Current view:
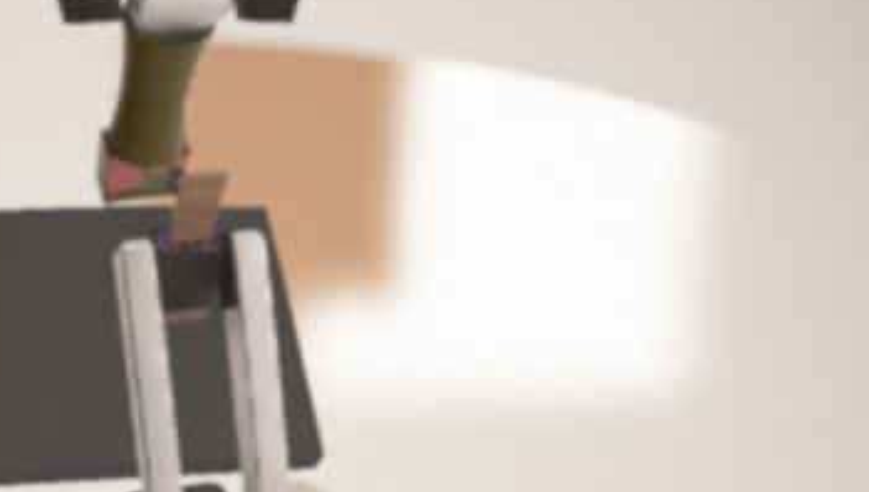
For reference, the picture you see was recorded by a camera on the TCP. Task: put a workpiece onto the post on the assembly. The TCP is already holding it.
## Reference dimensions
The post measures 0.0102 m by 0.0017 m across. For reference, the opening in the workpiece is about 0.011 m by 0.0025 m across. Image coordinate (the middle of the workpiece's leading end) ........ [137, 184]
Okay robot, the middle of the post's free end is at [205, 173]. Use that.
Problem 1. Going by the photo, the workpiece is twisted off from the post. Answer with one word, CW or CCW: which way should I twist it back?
CW
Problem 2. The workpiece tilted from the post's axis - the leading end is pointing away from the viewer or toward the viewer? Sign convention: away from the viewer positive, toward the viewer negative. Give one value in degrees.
-1
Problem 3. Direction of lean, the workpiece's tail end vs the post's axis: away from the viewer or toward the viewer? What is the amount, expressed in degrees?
Away, 1°
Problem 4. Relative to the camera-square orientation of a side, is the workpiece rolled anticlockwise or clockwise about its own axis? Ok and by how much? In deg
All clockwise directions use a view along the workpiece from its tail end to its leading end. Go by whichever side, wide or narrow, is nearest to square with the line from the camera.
Anticlockwise, 22°
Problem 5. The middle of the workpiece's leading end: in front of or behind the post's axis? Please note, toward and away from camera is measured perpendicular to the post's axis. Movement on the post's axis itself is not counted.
In front
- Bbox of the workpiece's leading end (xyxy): [94, 165, 179, 205]
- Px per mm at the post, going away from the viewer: 3.7
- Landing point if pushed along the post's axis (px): [137, 186]
